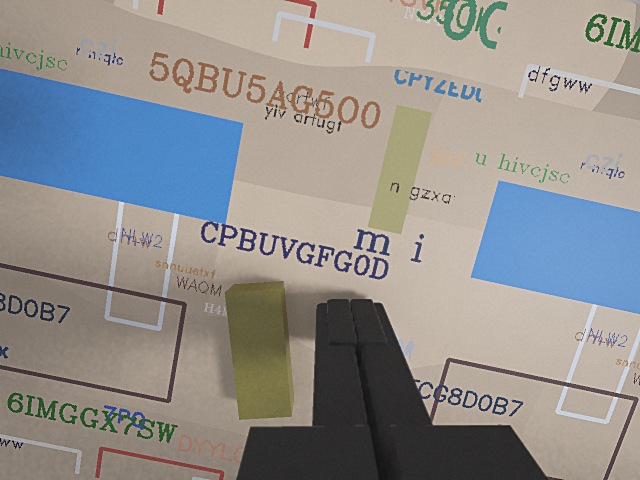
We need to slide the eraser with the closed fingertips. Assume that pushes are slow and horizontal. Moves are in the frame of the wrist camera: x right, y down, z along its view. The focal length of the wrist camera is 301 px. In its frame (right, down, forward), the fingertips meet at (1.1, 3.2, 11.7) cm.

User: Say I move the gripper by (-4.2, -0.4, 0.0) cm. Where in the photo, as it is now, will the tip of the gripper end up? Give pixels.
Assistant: (240, 311)

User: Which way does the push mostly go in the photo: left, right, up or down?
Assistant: left

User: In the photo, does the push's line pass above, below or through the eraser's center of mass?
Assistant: Above it

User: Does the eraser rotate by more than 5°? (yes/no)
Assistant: yes
